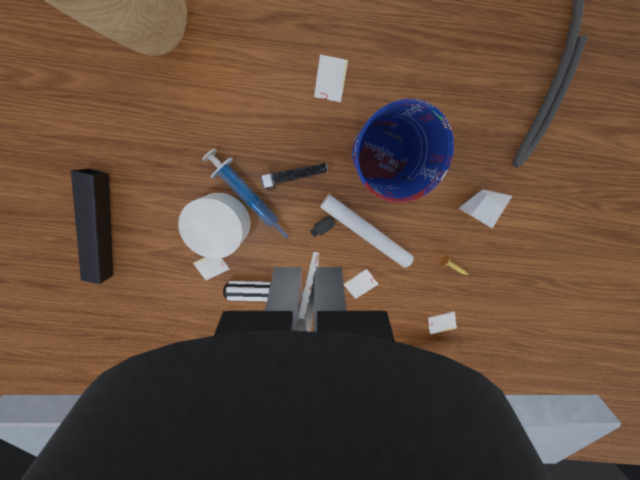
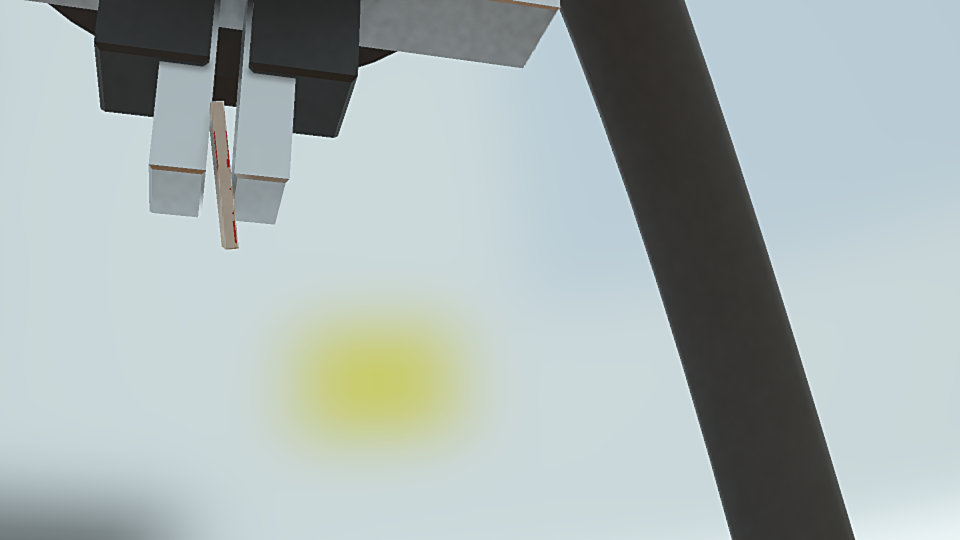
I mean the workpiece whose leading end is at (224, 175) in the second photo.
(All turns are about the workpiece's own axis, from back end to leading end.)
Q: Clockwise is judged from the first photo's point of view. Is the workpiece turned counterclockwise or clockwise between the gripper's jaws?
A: Clockwise

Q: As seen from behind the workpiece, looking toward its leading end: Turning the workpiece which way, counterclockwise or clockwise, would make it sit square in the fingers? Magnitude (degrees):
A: Counterclockwise, 11 degrees

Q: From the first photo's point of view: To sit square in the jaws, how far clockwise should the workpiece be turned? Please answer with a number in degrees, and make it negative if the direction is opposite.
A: -11

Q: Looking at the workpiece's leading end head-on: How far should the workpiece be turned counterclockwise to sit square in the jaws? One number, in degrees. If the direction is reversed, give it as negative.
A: -11
